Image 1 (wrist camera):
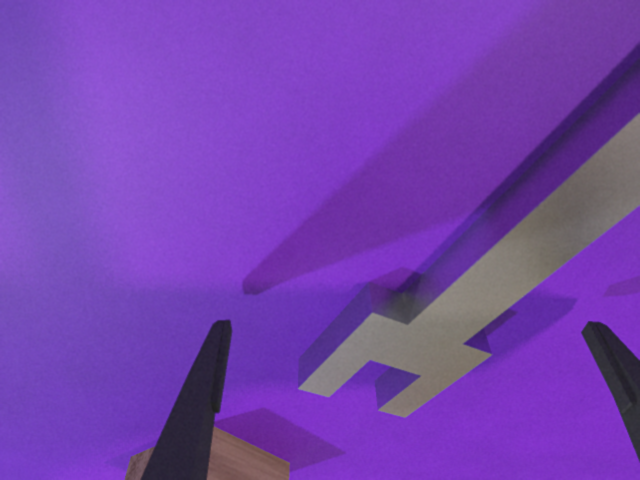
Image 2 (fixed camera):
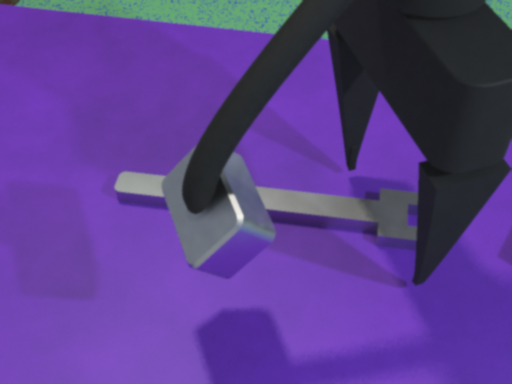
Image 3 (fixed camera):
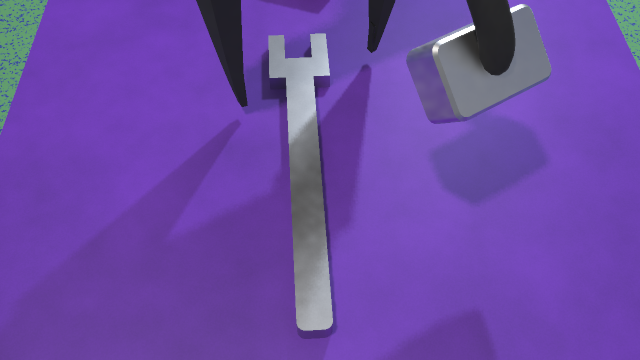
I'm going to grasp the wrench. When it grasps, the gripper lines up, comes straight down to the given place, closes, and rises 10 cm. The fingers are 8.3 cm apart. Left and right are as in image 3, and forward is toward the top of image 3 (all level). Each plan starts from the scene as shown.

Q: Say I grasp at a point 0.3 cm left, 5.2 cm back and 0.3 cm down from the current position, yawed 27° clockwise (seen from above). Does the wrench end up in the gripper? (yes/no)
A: yes

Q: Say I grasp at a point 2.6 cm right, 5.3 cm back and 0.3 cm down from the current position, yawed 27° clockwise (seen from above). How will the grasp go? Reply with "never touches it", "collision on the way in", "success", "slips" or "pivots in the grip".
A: success

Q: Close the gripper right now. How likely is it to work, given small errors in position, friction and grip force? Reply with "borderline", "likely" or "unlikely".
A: borderline

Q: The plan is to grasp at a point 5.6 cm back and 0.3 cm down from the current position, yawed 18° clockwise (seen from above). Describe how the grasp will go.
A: It's held firmly, and lifts cleanly.

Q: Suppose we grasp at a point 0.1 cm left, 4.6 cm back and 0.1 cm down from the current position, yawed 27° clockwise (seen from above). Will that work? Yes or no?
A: Yes

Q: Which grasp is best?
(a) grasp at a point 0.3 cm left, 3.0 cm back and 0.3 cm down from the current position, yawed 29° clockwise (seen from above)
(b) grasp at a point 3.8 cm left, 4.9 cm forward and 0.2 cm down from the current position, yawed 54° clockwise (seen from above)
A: (a)
